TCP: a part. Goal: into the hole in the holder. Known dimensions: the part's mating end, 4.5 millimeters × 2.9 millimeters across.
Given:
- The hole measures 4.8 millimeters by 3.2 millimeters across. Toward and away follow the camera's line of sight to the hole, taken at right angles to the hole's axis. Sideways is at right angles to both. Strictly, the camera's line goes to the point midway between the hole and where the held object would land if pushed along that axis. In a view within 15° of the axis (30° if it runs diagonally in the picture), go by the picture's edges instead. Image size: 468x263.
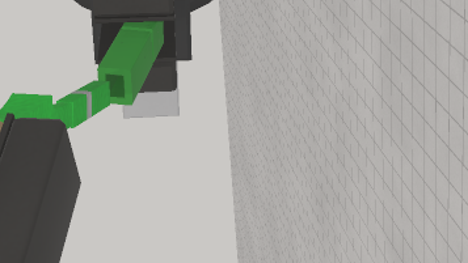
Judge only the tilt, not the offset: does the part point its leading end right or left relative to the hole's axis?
right
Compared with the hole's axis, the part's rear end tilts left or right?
left
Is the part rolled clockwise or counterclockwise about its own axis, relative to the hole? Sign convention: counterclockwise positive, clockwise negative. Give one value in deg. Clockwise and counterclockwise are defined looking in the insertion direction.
4
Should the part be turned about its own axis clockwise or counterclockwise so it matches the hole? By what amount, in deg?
clockwise, 4°
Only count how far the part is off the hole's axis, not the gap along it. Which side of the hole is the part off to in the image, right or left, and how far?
Left, 1.4 mm
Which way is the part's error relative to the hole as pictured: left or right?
Left
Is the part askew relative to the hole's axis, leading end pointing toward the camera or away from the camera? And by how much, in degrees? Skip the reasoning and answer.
away, 15°
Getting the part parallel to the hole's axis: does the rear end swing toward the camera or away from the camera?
away
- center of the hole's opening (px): [115, 86]
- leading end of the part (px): [102, 92]
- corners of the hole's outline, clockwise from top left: [105, 74], [123, 76], [124, 98], [107, 96]
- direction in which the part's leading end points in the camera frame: [0.14, -0.17, 0.98]
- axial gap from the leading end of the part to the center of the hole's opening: 0.0023 m
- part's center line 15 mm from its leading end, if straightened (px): [75, 140]
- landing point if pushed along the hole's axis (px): [106, 85]
